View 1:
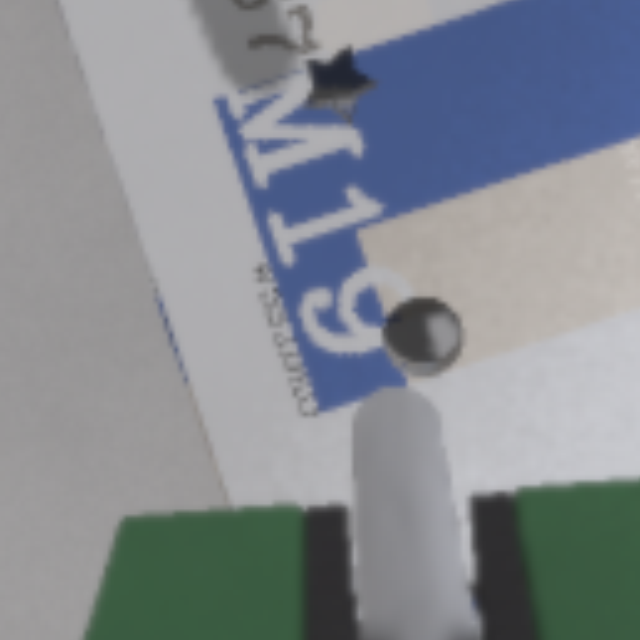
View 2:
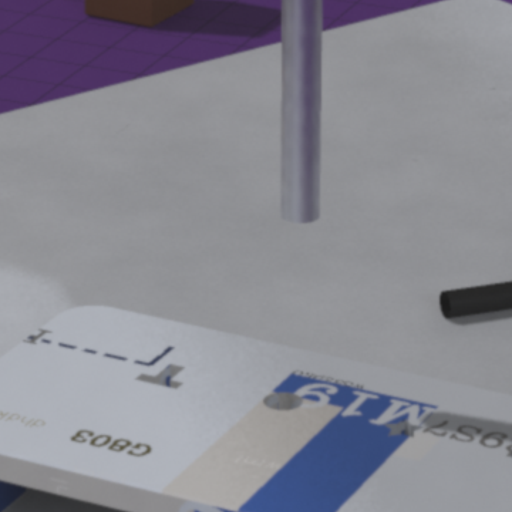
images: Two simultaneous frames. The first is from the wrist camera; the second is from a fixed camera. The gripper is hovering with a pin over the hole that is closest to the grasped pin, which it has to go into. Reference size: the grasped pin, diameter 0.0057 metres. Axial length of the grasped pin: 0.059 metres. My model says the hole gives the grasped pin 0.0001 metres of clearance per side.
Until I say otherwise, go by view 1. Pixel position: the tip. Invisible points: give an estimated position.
[396, 431]
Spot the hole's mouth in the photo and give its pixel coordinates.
[423, 336]
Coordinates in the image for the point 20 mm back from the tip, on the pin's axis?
[406, 523]
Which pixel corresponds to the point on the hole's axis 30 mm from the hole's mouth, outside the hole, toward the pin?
[437, 443]
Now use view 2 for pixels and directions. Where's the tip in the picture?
[300, 215]
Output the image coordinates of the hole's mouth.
[283, 401]
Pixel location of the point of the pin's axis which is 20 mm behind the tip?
[301, 86]
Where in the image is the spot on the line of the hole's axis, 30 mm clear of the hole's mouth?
[284, 216]
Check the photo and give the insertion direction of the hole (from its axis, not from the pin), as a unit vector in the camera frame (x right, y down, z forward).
[-0.04, 0.89, 0.45]
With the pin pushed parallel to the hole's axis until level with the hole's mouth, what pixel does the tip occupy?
[298, 397]
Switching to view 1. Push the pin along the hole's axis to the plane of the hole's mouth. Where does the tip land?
[388, 327]
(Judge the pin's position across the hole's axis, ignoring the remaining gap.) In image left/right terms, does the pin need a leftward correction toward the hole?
No
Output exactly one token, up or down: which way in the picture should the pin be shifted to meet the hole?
down
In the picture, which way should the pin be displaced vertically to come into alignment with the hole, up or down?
Down
